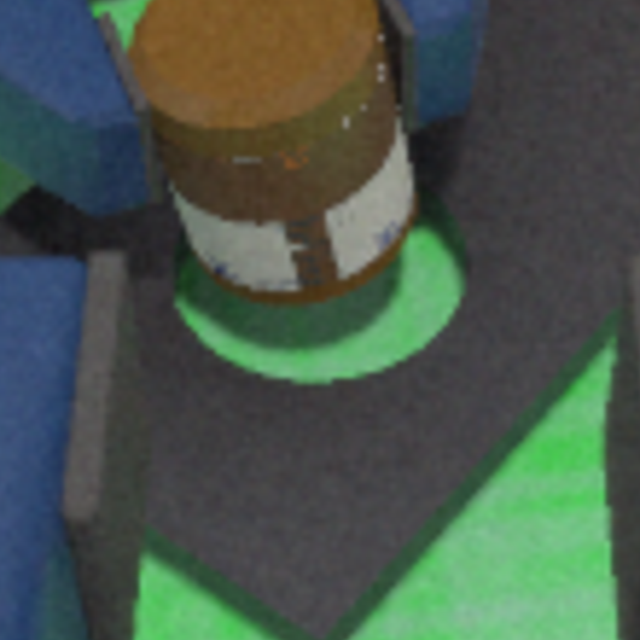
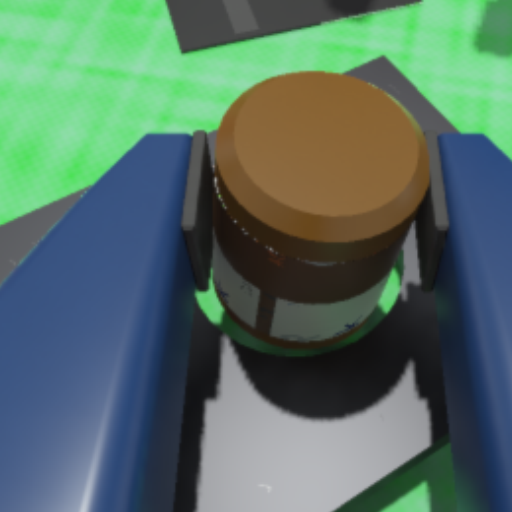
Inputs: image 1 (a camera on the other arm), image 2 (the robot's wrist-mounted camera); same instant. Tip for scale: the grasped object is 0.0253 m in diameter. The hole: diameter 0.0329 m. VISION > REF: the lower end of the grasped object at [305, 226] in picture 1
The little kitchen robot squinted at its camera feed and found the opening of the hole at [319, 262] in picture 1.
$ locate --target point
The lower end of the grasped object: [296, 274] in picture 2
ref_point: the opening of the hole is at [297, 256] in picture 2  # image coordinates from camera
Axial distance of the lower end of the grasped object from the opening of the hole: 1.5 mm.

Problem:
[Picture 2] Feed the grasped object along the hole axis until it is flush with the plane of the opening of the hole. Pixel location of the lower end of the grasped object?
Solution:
[296, 280]

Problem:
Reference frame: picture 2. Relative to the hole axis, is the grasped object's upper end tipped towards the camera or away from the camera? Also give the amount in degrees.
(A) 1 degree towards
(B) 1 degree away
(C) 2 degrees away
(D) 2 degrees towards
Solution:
D

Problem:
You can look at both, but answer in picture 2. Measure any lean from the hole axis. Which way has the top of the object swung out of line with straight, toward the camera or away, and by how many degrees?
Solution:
Toward the camera, 2°

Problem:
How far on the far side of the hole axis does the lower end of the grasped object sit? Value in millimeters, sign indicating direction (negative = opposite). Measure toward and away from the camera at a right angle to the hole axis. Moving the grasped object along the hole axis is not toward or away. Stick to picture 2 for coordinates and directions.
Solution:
-4.2

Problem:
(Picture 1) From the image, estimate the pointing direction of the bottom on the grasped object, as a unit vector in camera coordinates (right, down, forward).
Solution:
[0.15, 0.58, 0.80]

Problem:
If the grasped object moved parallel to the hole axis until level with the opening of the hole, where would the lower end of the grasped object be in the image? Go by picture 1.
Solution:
[306, 235]

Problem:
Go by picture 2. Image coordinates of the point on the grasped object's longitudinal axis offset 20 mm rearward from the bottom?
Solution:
[313, 198]

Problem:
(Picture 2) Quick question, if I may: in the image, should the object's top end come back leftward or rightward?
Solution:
It should come back 7° leftward.

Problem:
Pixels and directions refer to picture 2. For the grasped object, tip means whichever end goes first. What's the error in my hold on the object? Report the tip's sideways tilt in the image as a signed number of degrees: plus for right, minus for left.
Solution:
-7°

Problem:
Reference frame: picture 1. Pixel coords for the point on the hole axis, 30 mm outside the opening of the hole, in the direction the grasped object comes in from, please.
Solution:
[306, 66]

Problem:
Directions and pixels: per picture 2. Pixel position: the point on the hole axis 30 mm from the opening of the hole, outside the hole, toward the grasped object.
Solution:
[292, 125]
